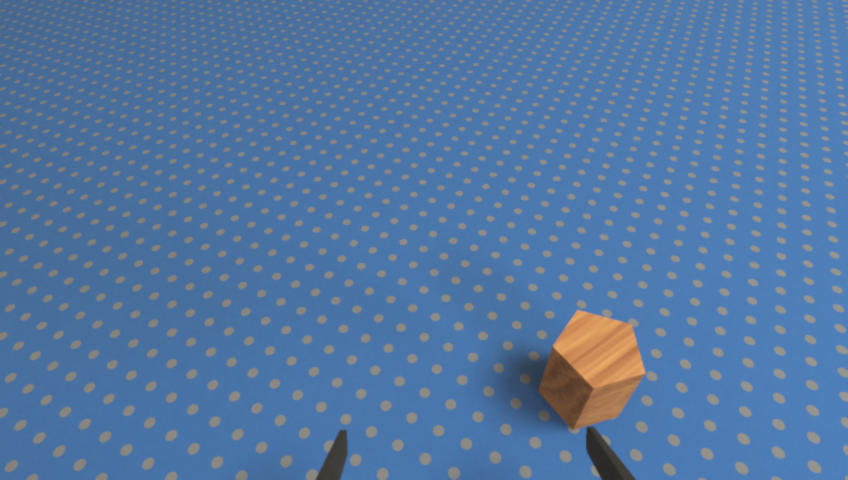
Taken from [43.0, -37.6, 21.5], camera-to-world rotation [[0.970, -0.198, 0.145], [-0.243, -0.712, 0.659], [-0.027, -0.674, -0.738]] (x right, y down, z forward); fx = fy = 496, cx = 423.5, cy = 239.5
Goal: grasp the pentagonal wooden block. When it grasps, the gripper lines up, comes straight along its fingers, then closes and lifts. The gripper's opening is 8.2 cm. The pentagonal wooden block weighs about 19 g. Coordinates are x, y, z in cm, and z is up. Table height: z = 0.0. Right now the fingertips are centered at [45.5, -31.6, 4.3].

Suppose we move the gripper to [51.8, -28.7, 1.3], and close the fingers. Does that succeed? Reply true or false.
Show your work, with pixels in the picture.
Open fingertips: [486, 366] and [671, 363]
Their height above the table: 1.3 cm
Way in: clear.
The fingers overlap it by 3.5 cm from their tips.
Width at the pads: 3.3 cm
Once gripped, the pads press on it head-on.
Weight: about 19 g
Center of mass: [588, 371]
The pads can hold that.
Answer: true

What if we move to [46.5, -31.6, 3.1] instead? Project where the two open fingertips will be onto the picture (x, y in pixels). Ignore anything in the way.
[379, 446] and [604, 443]

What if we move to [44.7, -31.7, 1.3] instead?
[336, 478] and [550, 475]

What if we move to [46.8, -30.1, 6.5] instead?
[371, 361] and [615, 357]

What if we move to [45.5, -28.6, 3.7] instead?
[338, 372] and [547, 369]

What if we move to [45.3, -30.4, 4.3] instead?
[335, 409] and [564, 406]
